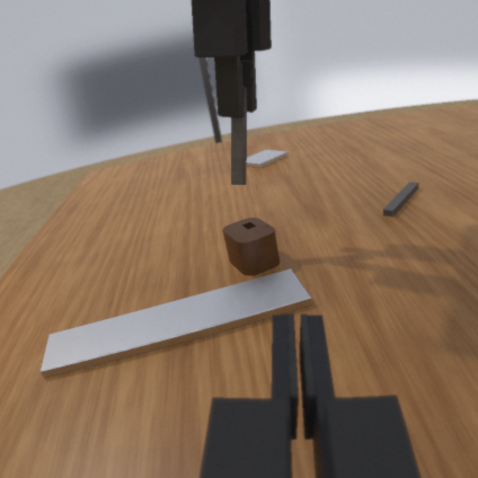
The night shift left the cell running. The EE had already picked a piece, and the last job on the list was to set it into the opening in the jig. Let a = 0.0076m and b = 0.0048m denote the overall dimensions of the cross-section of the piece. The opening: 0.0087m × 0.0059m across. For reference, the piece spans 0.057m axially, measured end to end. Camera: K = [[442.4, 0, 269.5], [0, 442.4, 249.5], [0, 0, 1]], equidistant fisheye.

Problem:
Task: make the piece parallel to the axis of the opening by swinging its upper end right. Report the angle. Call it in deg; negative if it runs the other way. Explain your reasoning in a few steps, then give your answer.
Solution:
Tip at (238, 184)
30 mm back along its center line: (238, 133)
If it were straight, that would be at (229, 135)
The difference has a component of 9.9 px right
At about 1.76 px/mm, that's 9.9 / 1.76 = 5.6 mm
Its upper end leans asin(5.6 / 30) = 11° that way, so its tip points left
Answer: -11

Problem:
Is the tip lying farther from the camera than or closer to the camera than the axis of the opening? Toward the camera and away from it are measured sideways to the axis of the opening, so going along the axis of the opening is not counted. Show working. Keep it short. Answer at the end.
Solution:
Tip at (238, 184), opening at (249, 225)
Gap along the axis ≈ 25.0 mm
Pushed straight in, it lands at (246, 223)
Its miss has a component of 2.7 px farther from the camera
Scale that way ≈ 0.66 px/mm
Offset = 2.7 / 0.66 = 4.1 mm
Answer: farther

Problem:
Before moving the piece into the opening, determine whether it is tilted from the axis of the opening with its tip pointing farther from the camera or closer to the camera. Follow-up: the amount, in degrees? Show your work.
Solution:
If it were straight, the piece would be seen about 72° from end-on
It's seen about 88° from end-on
Its upper end leans 88 - 72 = 16° farther from the camera, so its tip points closer to the camera
Answer: 16° closer
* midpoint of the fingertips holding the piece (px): (238, 113)
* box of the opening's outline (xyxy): [241, 222, 256, 229]
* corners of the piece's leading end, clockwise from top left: (231, 184), (235, 184), (246, 184), (242, 185)
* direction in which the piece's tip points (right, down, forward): [-0.01, 0.98, 0.19]
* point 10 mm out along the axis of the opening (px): (246, 210)
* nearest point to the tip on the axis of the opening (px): (241, 186)
